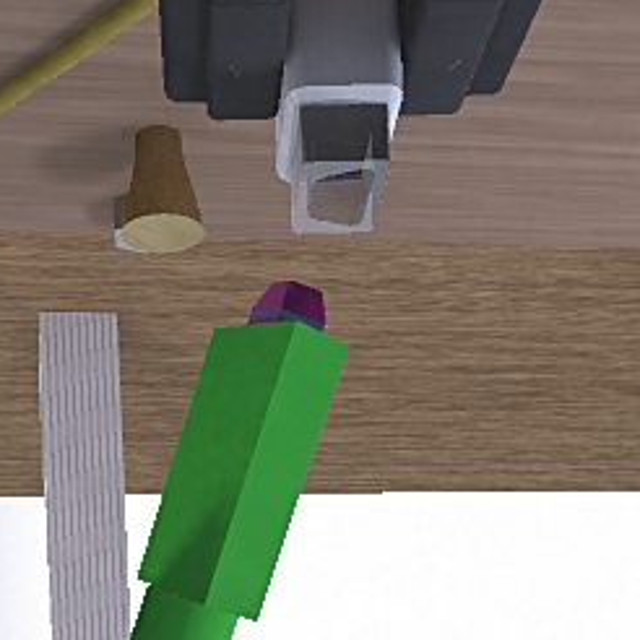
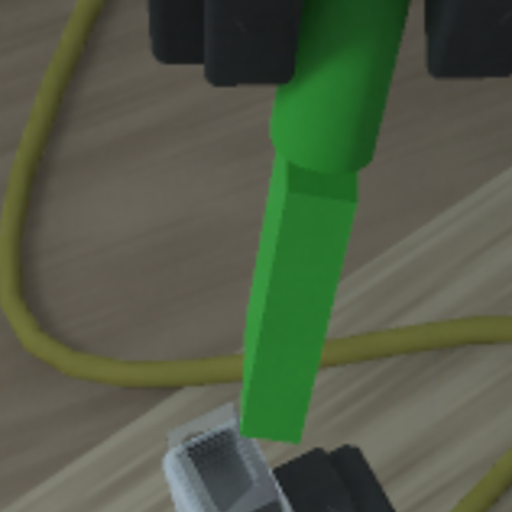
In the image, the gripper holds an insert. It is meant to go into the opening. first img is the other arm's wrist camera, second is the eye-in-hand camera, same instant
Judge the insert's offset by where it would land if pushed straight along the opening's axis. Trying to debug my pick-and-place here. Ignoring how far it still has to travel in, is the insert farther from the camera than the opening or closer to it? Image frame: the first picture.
Closer
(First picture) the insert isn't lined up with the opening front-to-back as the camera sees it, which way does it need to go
back, away from the camera
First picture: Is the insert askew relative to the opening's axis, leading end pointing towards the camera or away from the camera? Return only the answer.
Towards
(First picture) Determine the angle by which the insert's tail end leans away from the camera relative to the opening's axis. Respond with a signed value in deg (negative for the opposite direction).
9.6
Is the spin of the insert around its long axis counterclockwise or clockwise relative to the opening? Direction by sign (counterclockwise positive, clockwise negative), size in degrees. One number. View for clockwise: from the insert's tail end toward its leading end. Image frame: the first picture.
-28.3
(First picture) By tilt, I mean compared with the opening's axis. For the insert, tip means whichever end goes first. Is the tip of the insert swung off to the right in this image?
Yes.
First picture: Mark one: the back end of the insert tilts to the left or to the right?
left
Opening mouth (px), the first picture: (339, 198)
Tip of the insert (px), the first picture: (294, 288)
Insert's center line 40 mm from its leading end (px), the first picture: (181, 637)
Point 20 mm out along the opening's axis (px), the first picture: (346, 374)
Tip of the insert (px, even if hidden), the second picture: (264, 416)
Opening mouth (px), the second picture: (223, 465)
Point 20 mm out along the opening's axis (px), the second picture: (205, 382)
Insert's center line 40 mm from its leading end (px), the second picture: (332, 89)
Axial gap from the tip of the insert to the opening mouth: 11 mm
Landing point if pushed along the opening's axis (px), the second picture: (271, 460)
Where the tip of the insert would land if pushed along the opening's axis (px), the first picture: (290, 188)
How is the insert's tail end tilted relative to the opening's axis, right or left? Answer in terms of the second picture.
Right
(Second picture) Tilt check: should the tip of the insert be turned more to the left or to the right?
right
